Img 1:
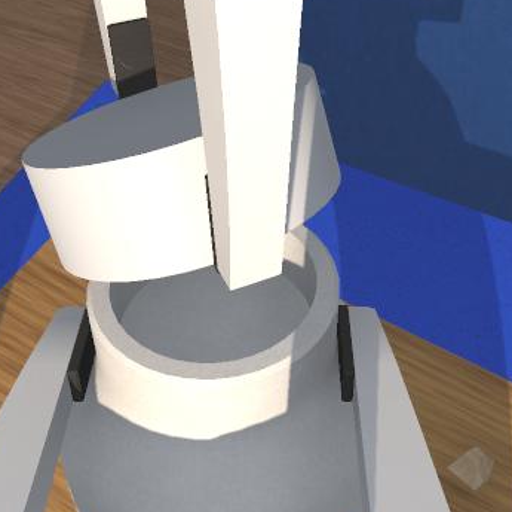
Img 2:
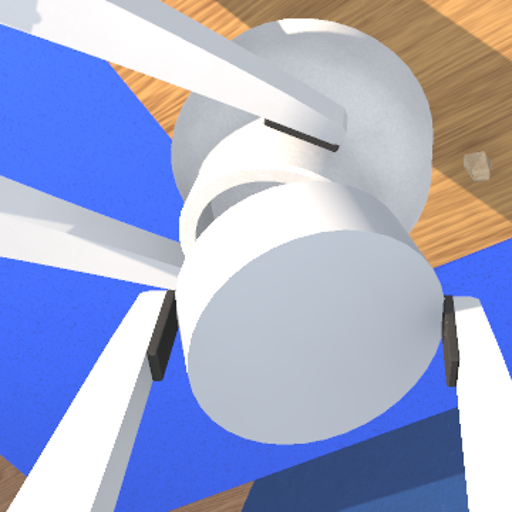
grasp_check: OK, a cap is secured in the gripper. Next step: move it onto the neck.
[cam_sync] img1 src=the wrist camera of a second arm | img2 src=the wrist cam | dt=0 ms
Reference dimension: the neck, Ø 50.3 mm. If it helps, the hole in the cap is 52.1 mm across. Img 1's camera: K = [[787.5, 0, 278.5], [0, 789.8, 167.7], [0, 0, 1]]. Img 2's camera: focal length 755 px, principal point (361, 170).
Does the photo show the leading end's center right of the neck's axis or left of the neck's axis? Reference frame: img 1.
Left
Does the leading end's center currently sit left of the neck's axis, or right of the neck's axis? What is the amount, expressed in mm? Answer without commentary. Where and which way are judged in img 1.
Left, 1 mm
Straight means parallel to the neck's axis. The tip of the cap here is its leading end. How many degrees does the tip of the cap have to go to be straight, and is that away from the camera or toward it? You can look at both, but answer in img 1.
22°, away from the camera
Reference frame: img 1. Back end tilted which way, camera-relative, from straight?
Away from the camera.
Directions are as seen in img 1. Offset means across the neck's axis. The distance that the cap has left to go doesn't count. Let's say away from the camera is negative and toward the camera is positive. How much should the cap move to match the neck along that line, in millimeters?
+7 mm
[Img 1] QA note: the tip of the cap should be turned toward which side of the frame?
Left
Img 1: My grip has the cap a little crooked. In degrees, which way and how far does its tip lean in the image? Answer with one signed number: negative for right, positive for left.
-13°
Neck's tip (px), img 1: (213, 278)
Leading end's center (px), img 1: (201, 210)
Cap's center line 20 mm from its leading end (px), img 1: (171, 114)
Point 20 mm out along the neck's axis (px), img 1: (208, 202)
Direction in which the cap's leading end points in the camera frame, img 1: [0.26, 0.92, 0.30]
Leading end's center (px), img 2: (298, 286)
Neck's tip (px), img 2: (277, 248)
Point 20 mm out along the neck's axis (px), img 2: (260, 306)
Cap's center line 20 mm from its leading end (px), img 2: (321, 341)
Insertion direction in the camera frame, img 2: [0.10, -0.56, 0.82]
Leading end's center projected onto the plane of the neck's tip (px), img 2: (306, 253)
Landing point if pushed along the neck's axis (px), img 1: (204, 254)
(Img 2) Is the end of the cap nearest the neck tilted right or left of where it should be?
left
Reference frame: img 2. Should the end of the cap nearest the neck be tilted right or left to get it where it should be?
right
